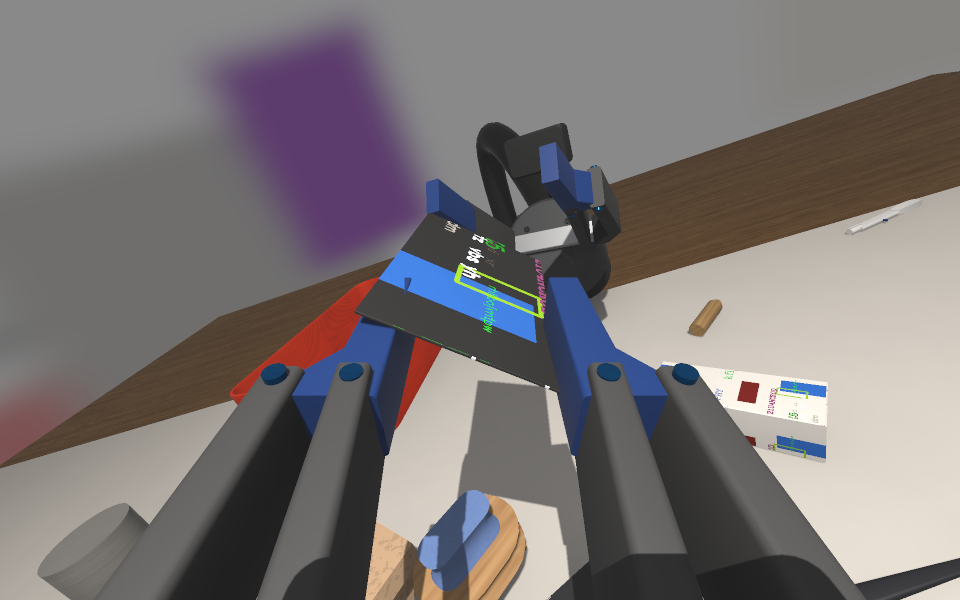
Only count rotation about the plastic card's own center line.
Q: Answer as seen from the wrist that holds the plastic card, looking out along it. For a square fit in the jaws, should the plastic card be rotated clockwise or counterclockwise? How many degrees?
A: Counterclockwise, 23°

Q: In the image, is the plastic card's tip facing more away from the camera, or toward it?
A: Away

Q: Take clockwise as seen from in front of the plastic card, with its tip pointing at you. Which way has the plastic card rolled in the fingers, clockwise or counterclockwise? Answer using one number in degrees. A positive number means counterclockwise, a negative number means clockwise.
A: +23

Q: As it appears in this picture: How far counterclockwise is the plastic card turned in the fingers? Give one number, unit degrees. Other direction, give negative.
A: -23

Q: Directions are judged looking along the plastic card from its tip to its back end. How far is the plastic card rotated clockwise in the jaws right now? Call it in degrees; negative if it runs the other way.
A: -23
